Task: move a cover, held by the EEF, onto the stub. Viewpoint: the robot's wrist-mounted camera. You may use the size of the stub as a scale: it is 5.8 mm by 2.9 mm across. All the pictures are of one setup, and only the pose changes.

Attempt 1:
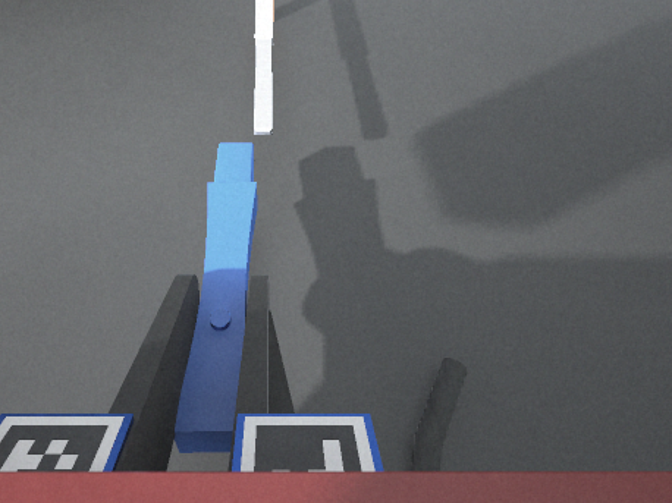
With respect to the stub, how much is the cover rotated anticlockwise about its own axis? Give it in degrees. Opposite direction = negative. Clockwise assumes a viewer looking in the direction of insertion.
-0.5
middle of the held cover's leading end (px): (236, 152)
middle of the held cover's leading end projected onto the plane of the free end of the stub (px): (236, 151)

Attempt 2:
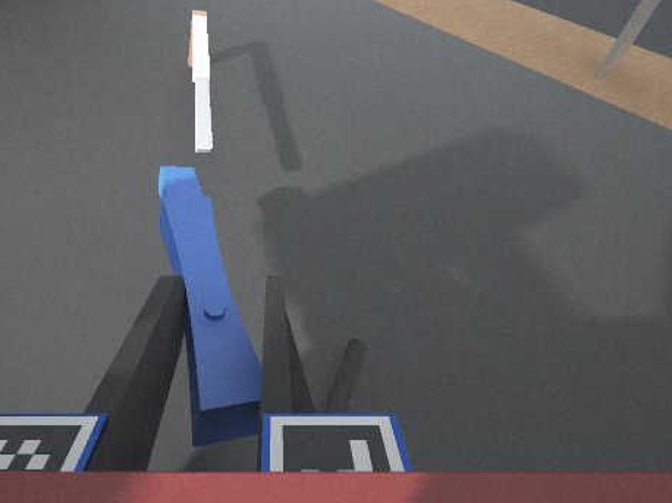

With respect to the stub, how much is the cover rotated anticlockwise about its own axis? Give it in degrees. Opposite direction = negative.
-3.3
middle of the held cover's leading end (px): (176, 176)
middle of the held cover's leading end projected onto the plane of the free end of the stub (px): (177, 148)

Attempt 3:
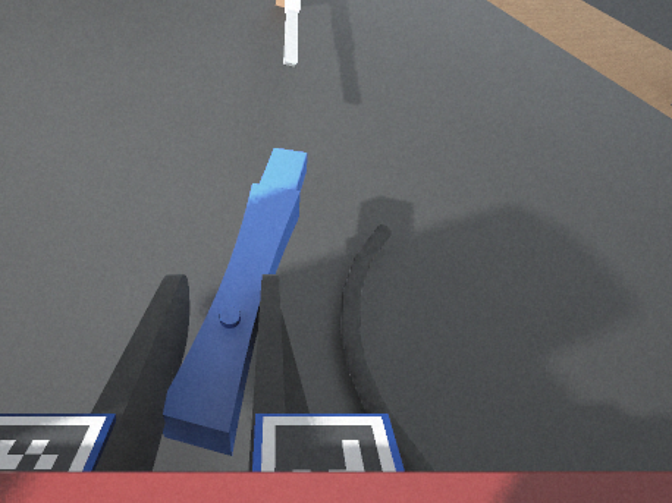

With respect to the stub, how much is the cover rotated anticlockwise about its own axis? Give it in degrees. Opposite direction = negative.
15.9
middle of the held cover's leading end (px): (290, 159)
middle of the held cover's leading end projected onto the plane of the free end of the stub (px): (293, 52)

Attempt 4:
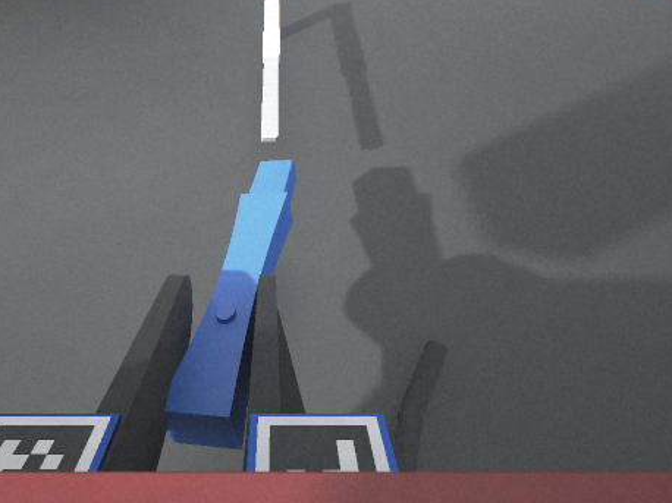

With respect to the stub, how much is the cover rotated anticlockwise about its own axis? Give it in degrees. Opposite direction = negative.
10.5
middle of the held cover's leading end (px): (278, 170)
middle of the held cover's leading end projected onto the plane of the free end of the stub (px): (278, 144)

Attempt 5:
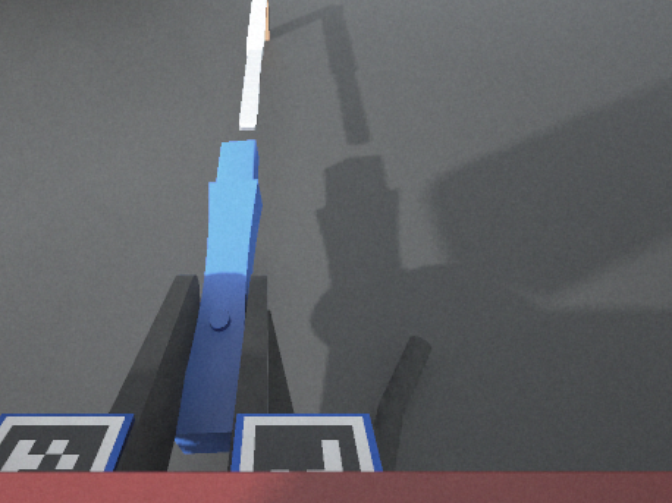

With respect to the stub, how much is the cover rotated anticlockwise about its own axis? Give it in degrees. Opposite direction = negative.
5.9
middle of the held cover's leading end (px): (240, 150)
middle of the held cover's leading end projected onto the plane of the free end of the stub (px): (242, 132)

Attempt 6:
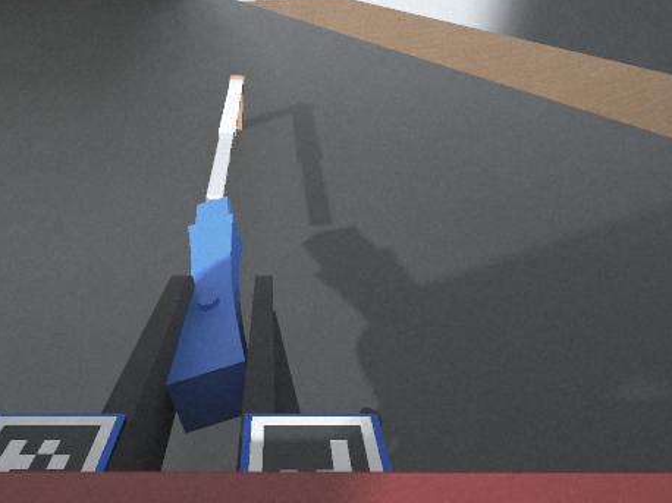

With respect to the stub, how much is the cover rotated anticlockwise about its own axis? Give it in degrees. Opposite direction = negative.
17.8
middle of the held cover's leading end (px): (216, 210)
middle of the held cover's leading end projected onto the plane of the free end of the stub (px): (217, 199)

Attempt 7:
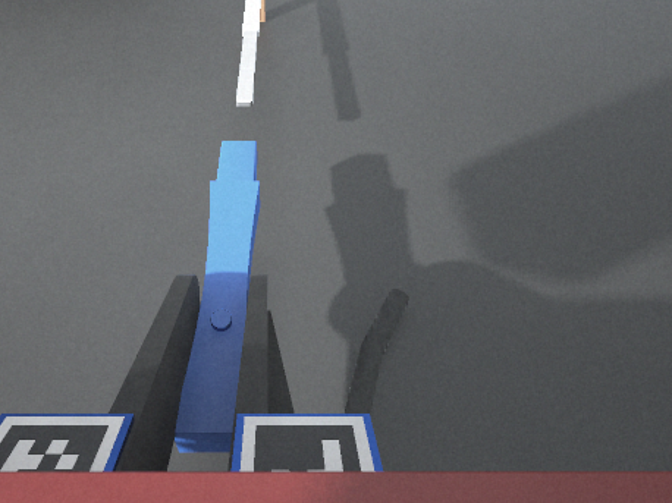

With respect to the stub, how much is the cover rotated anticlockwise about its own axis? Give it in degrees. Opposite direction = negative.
0.0
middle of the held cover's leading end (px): (239, 150)
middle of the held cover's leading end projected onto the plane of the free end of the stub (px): (244, 104)

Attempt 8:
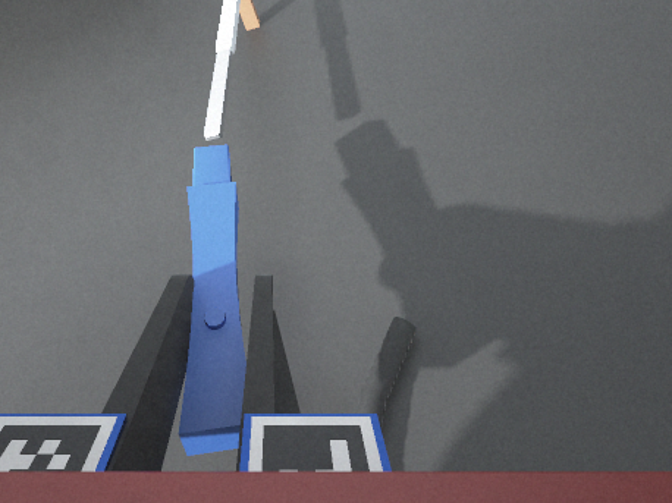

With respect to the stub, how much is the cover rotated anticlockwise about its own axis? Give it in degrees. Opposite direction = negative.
-15.6
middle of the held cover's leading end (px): (212, 155)
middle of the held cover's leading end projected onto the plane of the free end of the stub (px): (215, 135)
